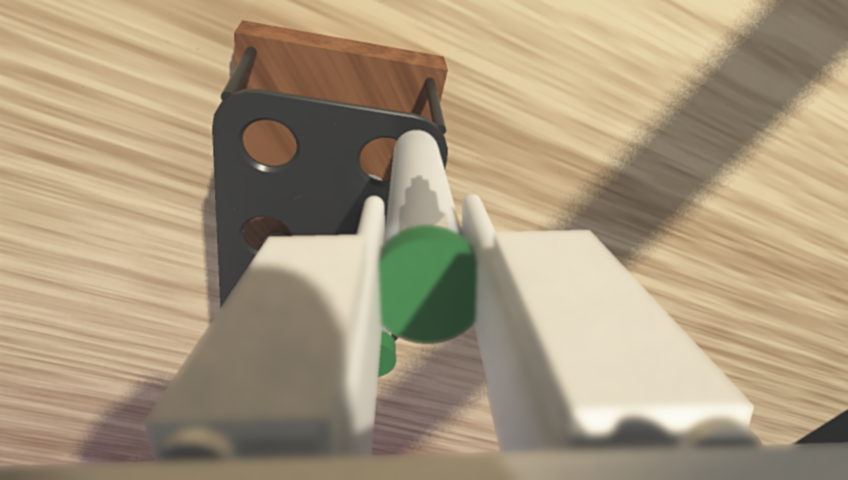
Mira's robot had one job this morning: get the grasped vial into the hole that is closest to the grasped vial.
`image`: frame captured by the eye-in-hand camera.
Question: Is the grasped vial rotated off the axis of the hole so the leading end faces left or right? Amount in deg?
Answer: right, 1.6°

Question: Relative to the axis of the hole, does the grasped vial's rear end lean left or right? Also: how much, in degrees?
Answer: left, 1.6°

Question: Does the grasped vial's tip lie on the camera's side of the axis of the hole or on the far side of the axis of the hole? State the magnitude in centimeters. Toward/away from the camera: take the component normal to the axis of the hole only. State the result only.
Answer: camera's side, 0.9 cm

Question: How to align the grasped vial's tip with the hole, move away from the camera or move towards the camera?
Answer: away

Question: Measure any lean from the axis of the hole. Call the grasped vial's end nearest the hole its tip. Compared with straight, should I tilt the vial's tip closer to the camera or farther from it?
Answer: Closer to the camera.

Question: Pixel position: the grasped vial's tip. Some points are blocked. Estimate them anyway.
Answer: (416, 152)

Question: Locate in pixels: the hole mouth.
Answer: (385, 162)

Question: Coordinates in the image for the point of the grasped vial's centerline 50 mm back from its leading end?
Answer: (419, 187)

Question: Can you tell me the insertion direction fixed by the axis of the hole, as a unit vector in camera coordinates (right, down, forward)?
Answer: [-0.07, -0.63, 0.78]

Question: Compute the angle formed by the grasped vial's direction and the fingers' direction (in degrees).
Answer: 0.0°

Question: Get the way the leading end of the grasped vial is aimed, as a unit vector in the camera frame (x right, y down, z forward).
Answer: [-0.02, -0.37, 0.93]

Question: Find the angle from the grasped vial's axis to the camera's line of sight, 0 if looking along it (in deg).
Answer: 12.0°

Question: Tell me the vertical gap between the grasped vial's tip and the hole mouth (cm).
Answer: 1.1 cm

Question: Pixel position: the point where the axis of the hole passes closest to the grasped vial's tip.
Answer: (385, 176)

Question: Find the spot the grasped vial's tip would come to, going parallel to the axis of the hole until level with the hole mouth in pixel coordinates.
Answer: (414, 139)
